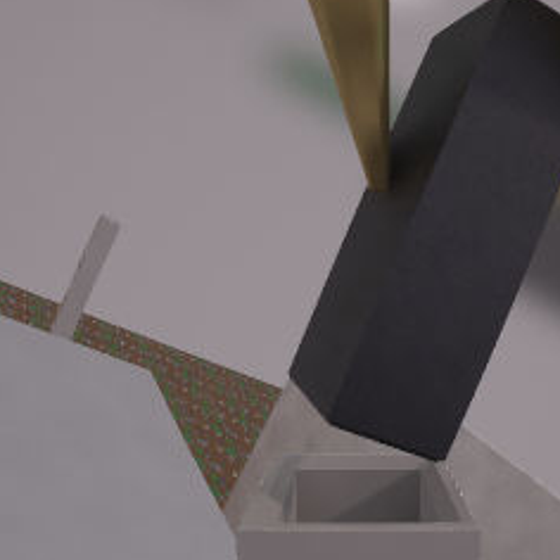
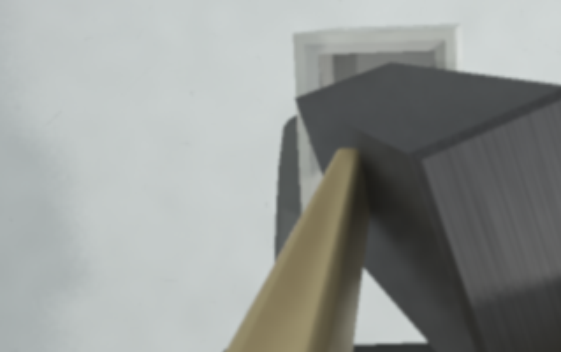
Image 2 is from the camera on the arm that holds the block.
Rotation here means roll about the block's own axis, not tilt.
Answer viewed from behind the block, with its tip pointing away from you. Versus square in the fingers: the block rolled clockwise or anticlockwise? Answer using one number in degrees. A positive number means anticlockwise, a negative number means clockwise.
20
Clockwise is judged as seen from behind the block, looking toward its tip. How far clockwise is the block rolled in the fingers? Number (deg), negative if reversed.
-20
